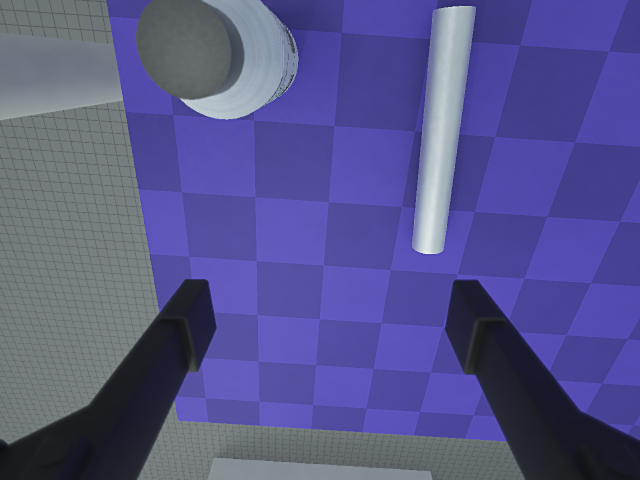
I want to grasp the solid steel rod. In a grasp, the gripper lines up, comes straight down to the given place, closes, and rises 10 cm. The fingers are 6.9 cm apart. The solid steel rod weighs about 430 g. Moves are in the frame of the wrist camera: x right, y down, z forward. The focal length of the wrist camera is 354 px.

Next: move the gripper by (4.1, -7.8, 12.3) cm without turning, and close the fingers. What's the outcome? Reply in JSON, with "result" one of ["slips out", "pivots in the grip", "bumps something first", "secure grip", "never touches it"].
{"result": "bumps something first"}
